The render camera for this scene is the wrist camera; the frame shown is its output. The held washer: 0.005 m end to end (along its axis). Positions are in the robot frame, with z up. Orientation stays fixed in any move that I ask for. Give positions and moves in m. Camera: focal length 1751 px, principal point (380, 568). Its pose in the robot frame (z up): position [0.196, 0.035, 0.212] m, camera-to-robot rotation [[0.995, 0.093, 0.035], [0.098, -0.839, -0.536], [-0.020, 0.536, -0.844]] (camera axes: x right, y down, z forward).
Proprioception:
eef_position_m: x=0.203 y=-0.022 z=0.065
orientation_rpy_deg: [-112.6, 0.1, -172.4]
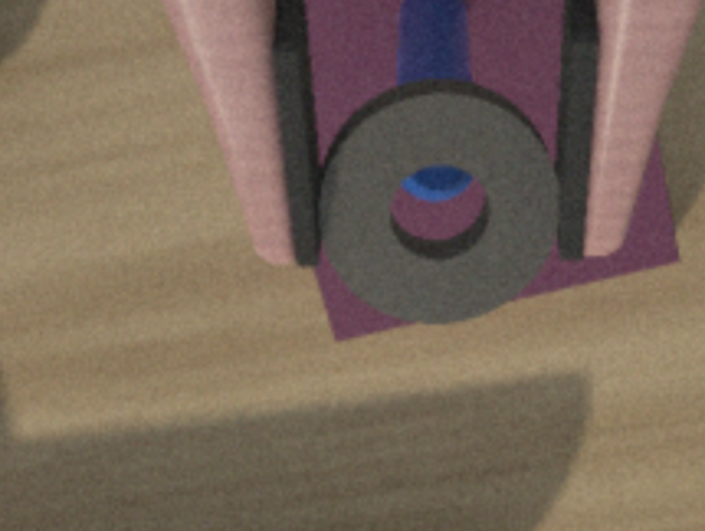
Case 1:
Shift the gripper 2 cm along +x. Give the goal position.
x=0.223 y=-0.022 z=0.065
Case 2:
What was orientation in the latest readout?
[-112.6, 0.1, -172.4]
